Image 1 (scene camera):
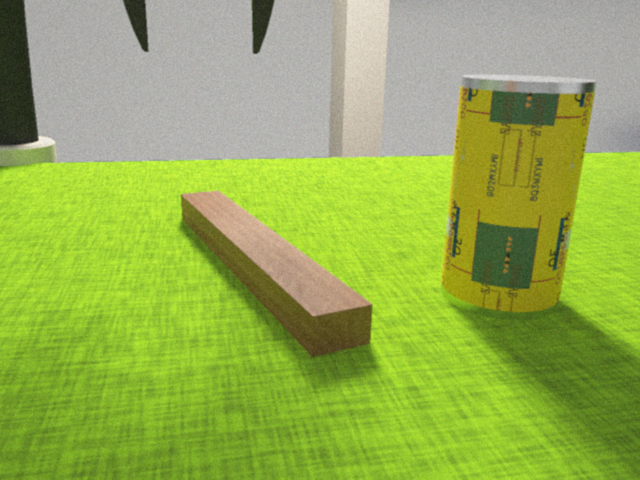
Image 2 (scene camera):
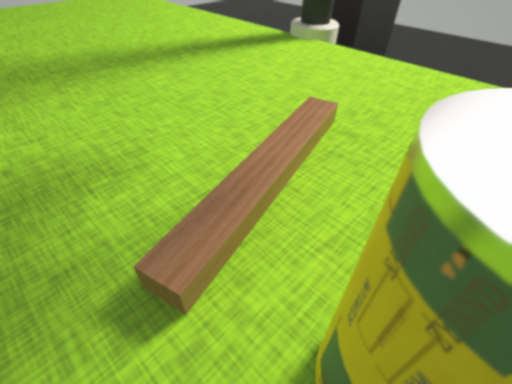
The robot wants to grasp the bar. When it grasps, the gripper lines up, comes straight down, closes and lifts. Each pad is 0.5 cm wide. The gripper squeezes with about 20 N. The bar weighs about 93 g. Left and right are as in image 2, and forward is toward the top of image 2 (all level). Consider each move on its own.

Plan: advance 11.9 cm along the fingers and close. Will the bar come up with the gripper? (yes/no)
yes

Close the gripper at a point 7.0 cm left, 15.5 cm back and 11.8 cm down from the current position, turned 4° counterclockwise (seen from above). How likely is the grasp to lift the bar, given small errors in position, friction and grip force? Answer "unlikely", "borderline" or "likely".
likely

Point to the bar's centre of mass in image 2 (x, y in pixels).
(268, 168)
